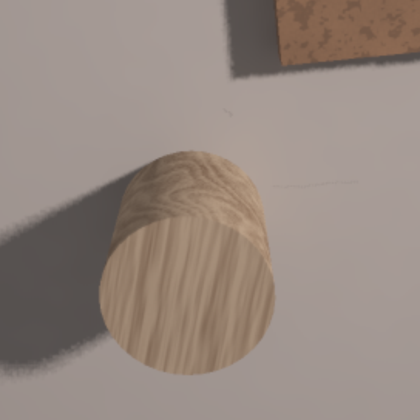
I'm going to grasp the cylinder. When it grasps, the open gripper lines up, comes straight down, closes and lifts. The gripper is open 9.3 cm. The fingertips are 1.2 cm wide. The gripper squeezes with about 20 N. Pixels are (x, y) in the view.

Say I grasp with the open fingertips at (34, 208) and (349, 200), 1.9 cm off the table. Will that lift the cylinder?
Yes
